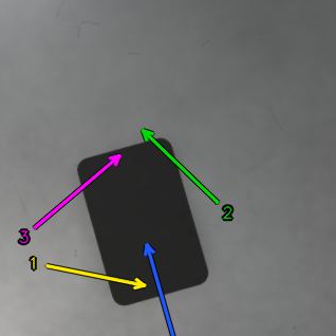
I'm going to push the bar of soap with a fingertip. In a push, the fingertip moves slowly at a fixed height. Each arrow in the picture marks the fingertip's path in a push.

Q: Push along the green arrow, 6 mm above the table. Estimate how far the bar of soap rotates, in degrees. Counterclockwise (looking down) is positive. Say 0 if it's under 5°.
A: 19
